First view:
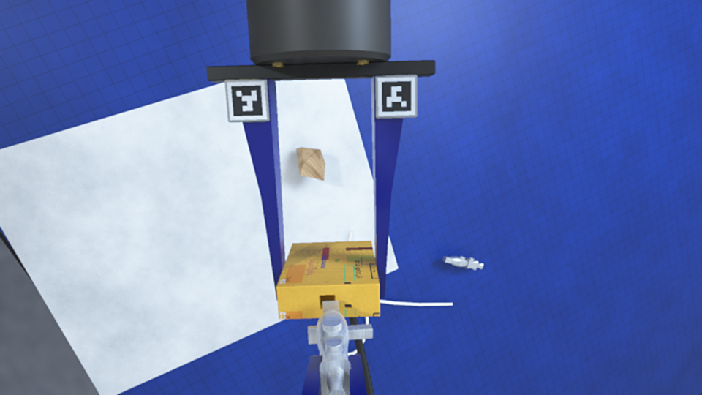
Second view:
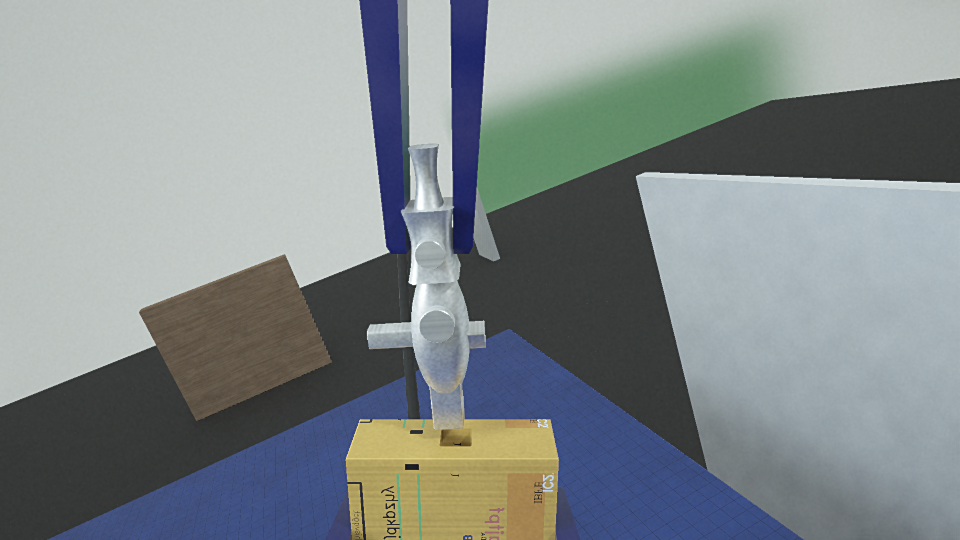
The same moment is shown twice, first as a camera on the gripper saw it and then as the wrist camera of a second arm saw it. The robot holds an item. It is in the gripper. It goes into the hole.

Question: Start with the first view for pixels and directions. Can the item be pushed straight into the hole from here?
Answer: Not yet. Tilt the item's rear end 4° left, pivoting on its tip. Move the item 1.4 mm left. Then slide it straight in.
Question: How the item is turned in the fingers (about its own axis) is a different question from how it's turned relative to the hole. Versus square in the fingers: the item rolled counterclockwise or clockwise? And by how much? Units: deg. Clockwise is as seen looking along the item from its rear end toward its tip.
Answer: 0°
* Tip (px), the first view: (330, 307)
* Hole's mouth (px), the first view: (327, 302)
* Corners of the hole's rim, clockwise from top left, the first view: (319, 295), (335, 294), (335, 309), (319, 309)
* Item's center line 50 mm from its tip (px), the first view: (336, 386)
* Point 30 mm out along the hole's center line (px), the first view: (324, 341)
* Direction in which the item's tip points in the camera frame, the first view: [-0.08, -0.22, 0.97]
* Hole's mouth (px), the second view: (456, 437)
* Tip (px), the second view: (449, 421)
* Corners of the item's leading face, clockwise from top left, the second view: (435, 414), (464, 412), (464, 428), (433, 430)
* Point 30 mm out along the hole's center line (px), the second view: (454, 305)
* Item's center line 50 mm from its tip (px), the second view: (427, 187)
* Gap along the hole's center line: 3.4 mm
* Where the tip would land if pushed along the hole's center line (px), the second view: (449, 435)
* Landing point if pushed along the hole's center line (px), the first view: (330, 303)
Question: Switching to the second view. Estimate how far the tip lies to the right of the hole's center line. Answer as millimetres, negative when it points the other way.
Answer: -1.3
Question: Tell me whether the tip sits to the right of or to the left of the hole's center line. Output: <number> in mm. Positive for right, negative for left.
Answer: -1.3
